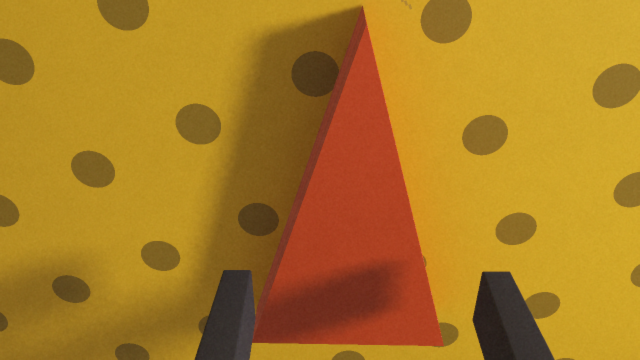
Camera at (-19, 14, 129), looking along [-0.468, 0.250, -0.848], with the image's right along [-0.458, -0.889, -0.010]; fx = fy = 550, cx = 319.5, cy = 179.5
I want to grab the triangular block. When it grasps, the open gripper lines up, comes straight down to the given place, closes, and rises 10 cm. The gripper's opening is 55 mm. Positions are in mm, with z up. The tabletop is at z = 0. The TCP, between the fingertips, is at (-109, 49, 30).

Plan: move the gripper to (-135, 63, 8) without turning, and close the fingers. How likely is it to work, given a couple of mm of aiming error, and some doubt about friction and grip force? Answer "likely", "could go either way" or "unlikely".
unlikely

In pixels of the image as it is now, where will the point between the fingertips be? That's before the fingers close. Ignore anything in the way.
(355, 316)
